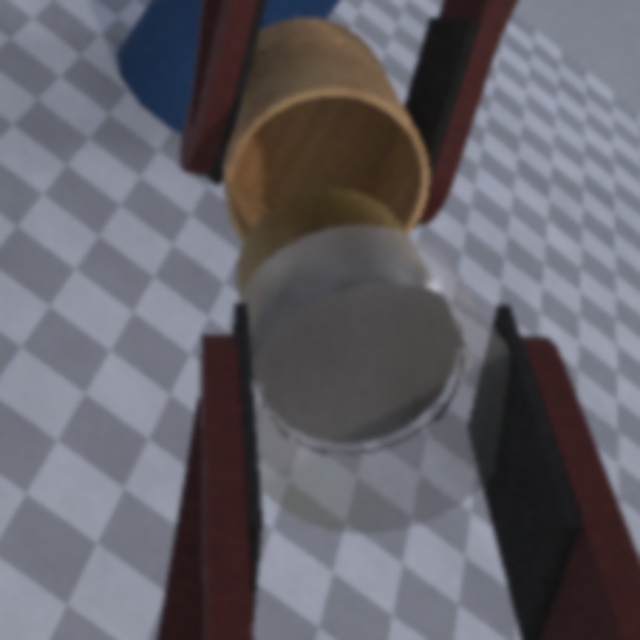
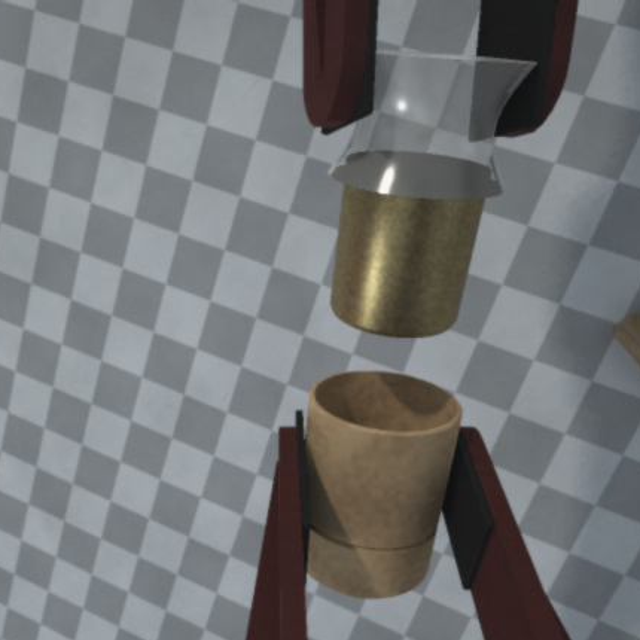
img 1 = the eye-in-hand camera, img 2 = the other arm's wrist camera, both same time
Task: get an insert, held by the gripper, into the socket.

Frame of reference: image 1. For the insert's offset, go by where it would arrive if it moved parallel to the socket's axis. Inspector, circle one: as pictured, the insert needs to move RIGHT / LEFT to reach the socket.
Right

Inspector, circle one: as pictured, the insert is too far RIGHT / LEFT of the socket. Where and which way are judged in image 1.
Left

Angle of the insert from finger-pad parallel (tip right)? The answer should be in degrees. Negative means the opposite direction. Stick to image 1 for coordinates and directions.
-1

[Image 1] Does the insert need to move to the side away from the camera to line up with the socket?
No

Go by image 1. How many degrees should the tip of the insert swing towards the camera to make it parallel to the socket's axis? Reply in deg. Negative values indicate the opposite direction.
+4
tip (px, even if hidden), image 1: (323, 270)
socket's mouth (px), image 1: (326, 188)
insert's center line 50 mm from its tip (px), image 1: (376, 413)
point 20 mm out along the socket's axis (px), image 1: (340, 235)
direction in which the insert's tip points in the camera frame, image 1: [0.00, -0.44, 0.90]
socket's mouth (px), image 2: (384, 398)
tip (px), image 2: (392, 313)
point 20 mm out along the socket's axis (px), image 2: (397, 315)
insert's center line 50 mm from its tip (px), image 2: (436, 58)
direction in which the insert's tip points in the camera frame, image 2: [-0.05, 0.83, 0.55]
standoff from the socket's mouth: 18.2 mm
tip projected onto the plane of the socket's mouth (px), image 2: (381, 386)
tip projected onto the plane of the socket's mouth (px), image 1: (311, 225)

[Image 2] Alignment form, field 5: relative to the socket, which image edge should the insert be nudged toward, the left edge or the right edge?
Right edge
